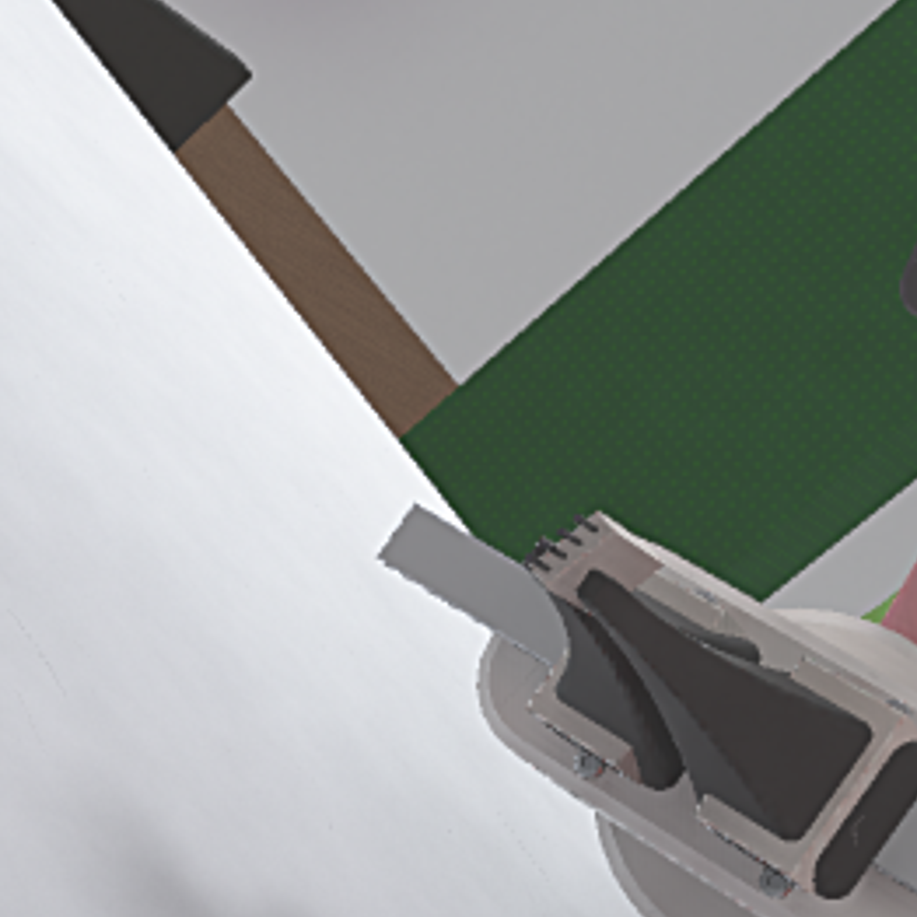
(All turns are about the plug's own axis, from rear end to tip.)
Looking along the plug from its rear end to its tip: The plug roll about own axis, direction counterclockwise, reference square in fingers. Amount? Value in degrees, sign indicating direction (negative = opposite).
+19
